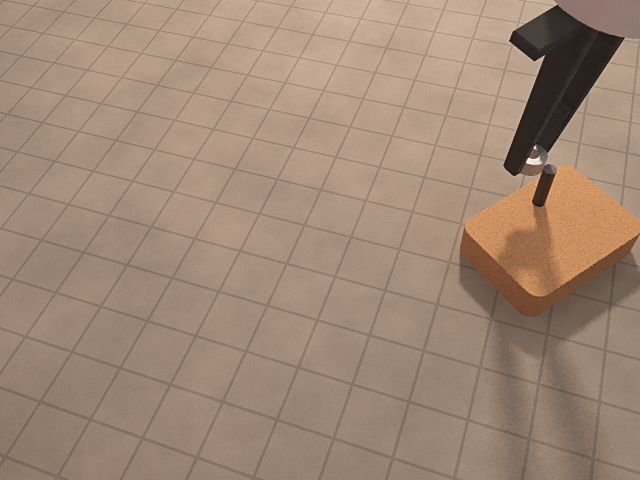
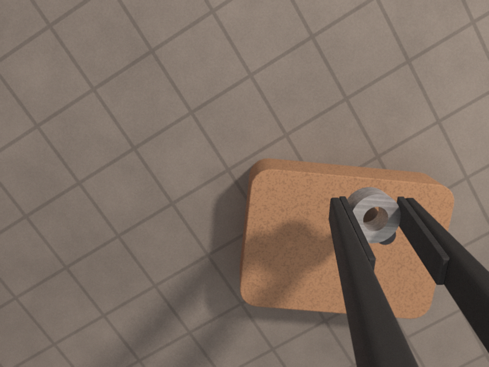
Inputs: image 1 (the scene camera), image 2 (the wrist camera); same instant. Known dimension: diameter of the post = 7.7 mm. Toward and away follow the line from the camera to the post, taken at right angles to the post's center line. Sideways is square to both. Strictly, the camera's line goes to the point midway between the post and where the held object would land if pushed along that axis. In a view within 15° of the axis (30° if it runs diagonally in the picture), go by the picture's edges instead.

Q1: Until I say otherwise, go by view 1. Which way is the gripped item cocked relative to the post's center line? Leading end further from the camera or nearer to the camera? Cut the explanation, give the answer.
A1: Nearer

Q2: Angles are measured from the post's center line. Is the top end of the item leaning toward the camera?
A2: No

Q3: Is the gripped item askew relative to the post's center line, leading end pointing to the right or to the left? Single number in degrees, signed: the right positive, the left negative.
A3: -2.7

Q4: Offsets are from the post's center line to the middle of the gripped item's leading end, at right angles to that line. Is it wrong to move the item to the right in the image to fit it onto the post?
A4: No

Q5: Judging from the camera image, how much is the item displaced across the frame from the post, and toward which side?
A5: 13 mm toward the left
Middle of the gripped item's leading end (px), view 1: (526, 165)
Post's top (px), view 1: (550, 169)
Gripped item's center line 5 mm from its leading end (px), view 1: (529, 158)
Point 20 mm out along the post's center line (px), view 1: (558, 144)
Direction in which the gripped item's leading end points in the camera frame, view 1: [-0.04, 0.63, 0.77]
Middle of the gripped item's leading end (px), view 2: (366, 210)
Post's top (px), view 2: (385, 235)
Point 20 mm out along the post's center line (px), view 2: (404, 257)
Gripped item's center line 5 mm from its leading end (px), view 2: (371, 215)
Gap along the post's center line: 1 mm
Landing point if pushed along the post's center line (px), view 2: (365, 209)
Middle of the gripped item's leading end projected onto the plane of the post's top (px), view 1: (526, 166)
